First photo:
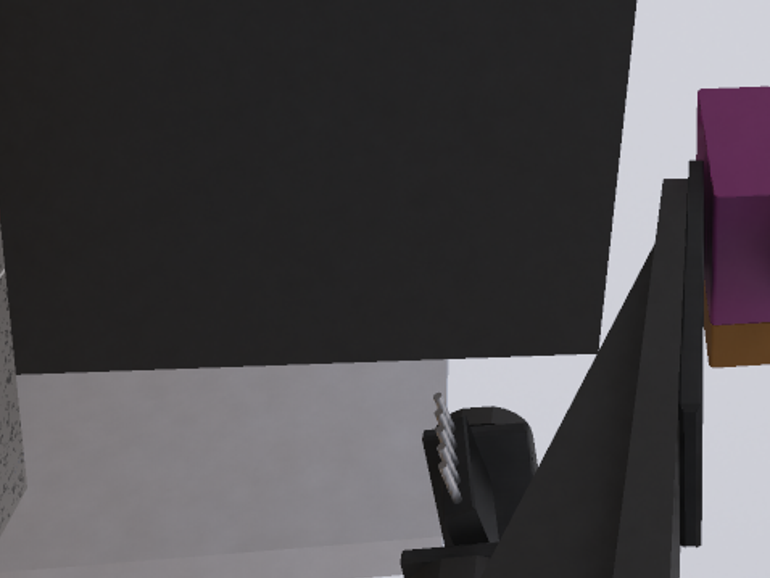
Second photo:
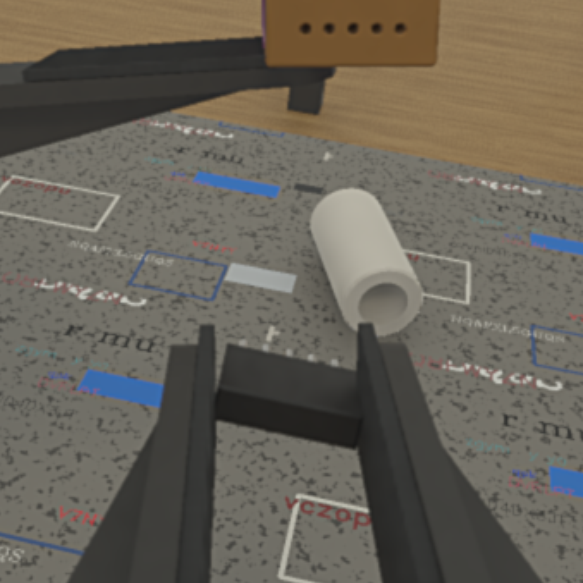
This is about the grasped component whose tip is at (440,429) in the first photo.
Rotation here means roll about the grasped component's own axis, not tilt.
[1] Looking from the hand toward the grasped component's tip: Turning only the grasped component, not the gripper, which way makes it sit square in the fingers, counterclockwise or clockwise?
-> counterclockwise

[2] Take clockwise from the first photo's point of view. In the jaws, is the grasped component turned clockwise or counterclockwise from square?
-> counterclockwise
